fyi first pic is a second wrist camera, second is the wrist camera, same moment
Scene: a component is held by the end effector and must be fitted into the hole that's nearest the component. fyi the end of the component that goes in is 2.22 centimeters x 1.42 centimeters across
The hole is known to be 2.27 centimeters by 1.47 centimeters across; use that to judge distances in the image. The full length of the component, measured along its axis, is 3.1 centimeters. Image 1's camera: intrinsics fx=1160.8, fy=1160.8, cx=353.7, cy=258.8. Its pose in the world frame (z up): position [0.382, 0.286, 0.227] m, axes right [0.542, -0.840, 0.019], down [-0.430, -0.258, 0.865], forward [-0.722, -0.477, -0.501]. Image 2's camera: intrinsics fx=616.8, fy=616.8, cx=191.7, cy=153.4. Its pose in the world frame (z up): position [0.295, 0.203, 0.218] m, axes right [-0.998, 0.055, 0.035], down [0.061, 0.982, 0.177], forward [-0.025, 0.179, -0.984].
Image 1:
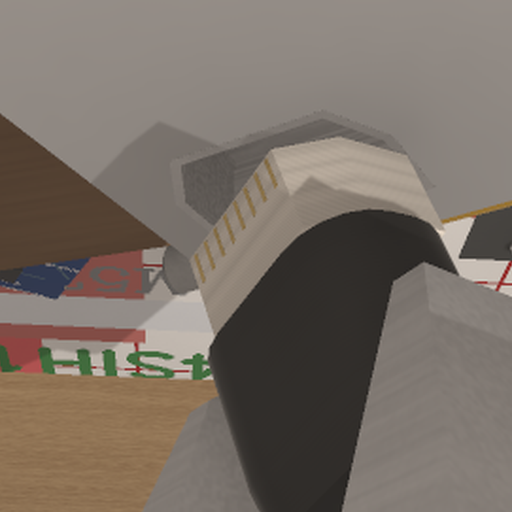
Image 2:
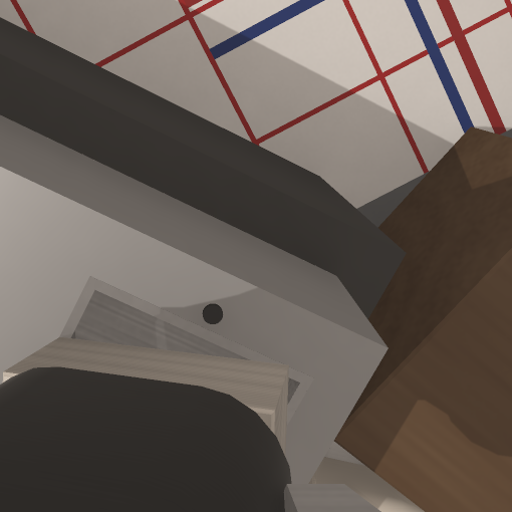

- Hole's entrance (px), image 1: (288, 179)
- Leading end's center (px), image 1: (288, 217)
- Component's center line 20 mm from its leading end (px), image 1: (354, 381)
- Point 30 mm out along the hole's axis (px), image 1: (285, 465)
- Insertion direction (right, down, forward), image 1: [-0.02, -0.87, 0.50]
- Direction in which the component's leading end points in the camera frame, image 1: [-0.33, -0.75, 0.58]
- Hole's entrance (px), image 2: (166, 398)
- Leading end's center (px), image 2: (166, 425)
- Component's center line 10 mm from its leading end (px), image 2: (129, 479)
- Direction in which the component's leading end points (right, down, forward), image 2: [0.25, 0.01, 0.97]
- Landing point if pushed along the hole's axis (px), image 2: (167, 398)
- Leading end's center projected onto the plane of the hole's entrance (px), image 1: (288, 179)
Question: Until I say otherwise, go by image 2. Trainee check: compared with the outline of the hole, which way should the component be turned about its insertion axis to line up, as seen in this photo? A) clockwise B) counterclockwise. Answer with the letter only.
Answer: A
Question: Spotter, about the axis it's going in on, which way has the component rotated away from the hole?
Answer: Counterclockwise
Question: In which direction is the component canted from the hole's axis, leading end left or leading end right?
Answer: Right
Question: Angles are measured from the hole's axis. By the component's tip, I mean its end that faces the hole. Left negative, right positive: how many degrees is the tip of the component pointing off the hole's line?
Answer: 17°
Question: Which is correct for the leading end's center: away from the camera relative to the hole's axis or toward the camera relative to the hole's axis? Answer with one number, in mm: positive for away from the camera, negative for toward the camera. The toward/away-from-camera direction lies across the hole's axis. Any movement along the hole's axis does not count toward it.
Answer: 0.0
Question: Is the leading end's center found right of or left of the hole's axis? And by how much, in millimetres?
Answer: 0.0 mm
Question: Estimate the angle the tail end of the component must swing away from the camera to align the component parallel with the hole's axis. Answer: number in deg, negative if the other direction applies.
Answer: 10
